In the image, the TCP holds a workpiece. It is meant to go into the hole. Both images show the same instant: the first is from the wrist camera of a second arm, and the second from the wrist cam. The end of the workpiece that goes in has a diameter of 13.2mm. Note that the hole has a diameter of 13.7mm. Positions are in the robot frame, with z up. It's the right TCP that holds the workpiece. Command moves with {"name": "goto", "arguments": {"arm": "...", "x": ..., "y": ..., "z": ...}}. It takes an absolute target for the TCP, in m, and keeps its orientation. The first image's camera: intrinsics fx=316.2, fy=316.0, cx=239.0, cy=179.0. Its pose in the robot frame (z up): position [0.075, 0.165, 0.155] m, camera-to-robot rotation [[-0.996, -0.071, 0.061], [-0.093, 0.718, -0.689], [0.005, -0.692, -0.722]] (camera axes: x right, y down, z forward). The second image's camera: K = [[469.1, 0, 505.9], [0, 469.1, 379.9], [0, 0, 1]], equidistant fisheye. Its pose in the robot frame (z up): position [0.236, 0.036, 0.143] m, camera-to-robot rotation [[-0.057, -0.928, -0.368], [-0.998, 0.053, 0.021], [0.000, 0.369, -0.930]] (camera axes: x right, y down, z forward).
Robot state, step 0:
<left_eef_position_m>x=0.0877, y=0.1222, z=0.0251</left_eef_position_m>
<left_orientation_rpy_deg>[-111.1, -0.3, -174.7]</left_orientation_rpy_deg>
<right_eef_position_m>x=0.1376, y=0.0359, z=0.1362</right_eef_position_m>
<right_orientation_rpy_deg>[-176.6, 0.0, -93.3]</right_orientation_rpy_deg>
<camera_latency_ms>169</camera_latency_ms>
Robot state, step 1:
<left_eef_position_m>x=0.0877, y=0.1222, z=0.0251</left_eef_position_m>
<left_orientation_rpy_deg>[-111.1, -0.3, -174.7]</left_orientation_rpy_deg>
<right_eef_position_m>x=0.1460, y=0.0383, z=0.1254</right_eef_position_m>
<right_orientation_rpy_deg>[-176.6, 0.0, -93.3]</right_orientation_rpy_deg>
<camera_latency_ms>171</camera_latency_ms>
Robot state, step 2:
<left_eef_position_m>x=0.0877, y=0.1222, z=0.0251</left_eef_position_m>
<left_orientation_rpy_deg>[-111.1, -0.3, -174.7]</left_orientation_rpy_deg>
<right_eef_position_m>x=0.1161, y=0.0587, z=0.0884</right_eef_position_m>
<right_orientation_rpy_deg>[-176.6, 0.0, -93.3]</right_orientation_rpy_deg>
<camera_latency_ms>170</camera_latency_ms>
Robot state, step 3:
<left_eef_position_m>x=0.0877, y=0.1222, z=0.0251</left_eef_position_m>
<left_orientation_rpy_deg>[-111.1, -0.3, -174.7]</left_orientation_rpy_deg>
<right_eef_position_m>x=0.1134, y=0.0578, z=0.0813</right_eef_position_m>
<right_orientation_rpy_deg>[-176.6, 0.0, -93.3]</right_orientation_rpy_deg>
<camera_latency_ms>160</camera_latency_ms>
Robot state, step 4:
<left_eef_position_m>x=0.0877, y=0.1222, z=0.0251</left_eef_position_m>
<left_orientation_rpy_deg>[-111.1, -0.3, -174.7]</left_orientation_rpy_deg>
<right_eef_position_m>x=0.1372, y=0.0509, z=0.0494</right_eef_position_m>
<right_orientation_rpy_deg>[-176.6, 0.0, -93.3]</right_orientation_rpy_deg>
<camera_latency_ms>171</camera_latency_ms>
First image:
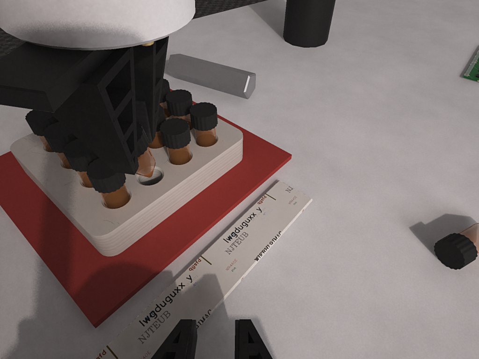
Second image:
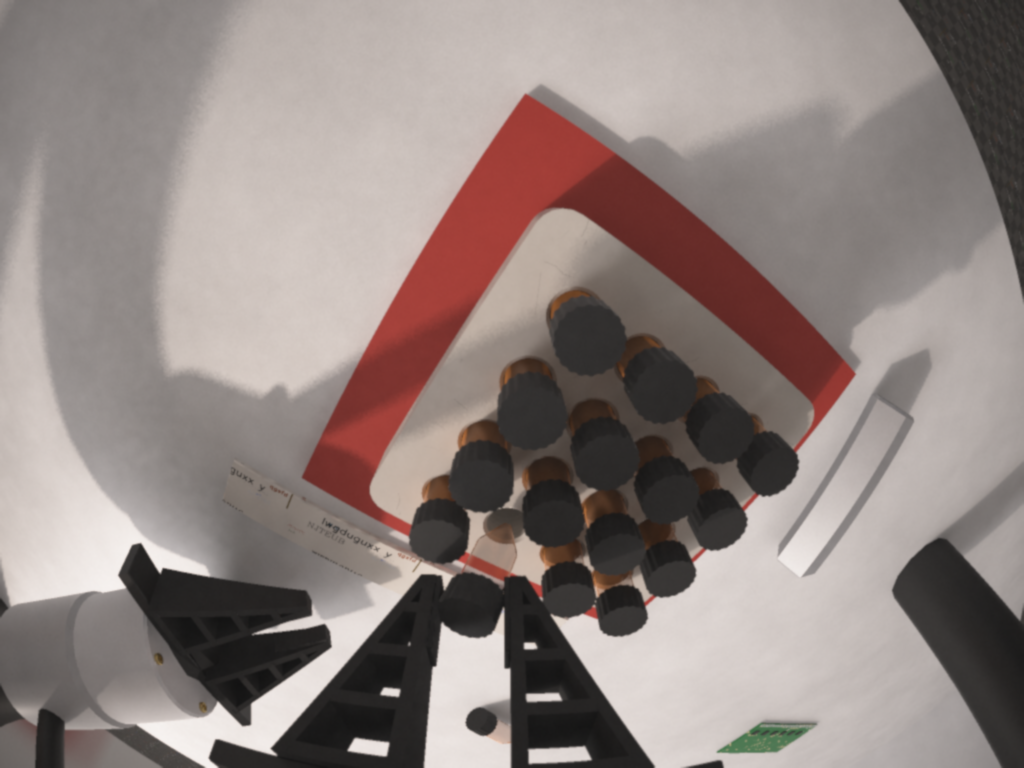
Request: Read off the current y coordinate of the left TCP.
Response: 0.1222
